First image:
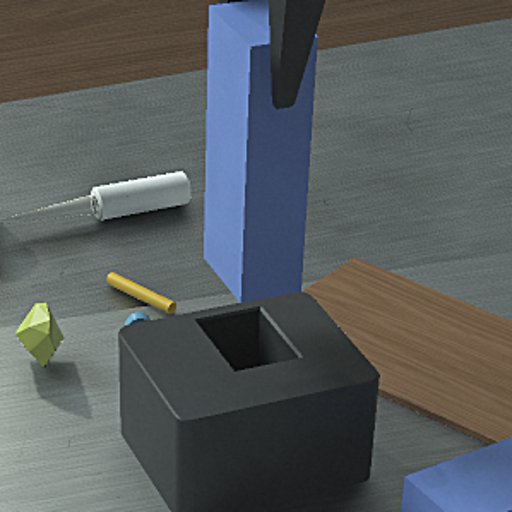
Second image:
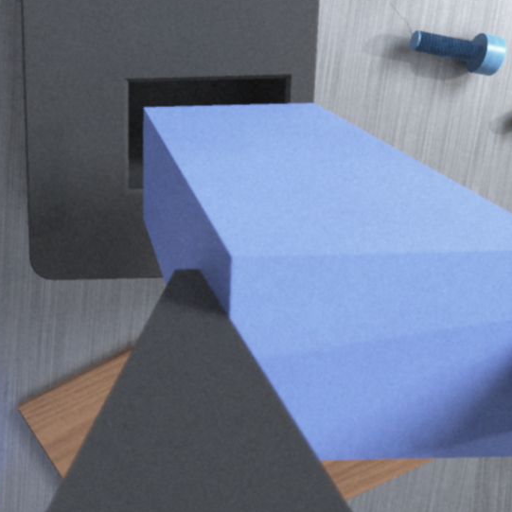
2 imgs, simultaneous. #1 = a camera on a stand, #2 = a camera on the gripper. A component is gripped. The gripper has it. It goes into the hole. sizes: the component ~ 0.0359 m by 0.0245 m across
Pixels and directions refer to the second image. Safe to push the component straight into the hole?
Yes. It's lined up and straight, so slide it straight in.
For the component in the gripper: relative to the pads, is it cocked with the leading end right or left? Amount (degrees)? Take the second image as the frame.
0°
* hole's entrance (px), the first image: (248, 337)
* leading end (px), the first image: (251, 274)
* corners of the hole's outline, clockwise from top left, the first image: (197, 320), (259, 307), (300, 356), (235, 369)
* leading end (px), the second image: (227, 161)
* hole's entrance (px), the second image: (206, 135)
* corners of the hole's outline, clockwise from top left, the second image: (128, 82), (287, 78), (282, 186), (128, 189)
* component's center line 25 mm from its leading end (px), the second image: (252, 191)
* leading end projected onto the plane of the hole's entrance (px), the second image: (205, 137)
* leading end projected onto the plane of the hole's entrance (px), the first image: (249, 338)
